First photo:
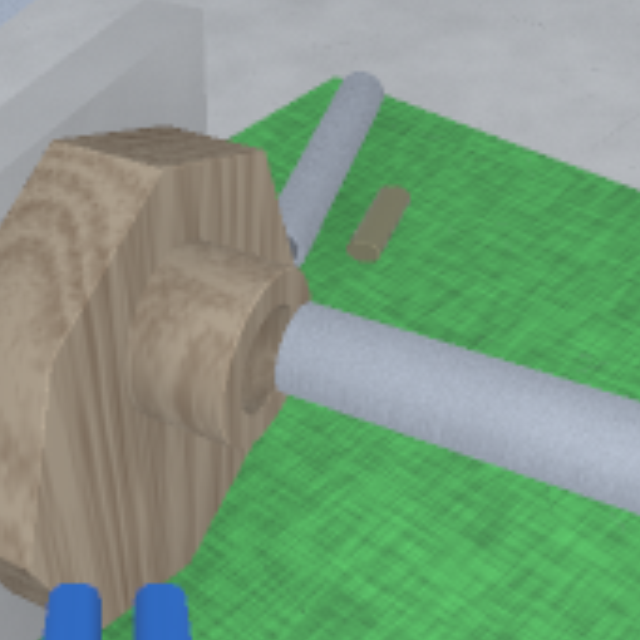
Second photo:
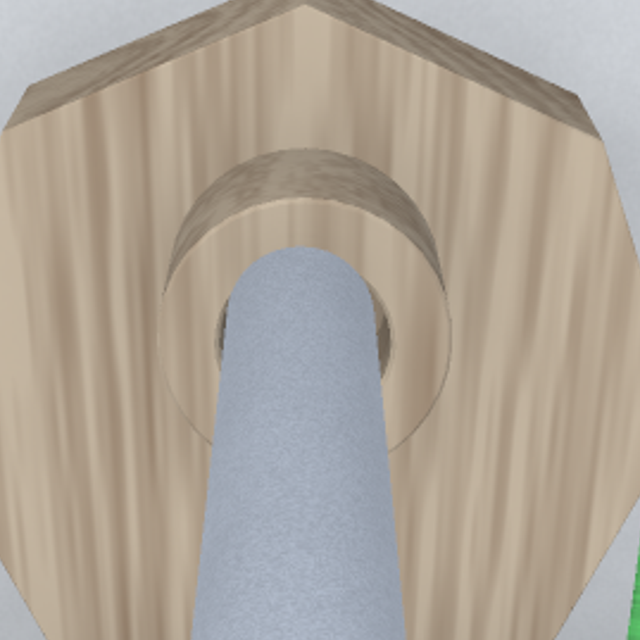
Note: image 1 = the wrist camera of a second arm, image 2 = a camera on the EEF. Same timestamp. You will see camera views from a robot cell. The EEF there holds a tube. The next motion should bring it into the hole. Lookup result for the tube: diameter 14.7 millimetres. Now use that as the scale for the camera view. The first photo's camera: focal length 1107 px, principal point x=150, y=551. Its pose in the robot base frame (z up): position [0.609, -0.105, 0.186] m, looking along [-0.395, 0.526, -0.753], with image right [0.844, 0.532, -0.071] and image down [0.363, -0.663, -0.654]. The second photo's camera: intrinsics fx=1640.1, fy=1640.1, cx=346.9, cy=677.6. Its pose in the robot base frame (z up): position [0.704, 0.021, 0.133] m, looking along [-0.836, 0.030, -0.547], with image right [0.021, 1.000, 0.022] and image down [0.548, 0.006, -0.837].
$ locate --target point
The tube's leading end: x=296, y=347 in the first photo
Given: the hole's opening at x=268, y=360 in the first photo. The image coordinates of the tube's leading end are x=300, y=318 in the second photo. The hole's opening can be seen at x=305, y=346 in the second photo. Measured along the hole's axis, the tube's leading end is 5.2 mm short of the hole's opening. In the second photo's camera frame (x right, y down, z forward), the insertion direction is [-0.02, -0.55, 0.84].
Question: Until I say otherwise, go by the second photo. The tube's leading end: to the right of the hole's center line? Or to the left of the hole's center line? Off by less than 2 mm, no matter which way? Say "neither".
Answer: neither
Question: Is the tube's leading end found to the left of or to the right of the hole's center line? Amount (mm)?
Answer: left, 0.5 mm
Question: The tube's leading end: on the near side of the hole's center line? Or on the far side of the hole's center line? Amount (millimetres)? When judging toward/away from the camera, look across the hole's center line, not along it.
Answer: near side, 5.0 mm
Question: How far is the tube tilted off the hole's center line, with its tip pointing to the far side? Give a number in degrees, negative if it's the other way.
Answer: 0
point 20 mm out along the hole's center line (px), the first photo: x=381, y=398
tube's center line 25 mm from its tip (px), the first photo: x=447, y=396
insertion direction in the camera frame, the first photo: [-0.84, -0.36, 0.39]
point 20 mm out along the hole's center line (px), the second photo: x=305, y=426
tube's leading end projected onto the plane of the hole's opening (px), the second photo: x=300, y=300
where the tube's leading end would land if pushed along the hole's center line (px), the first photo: x=267, y=338
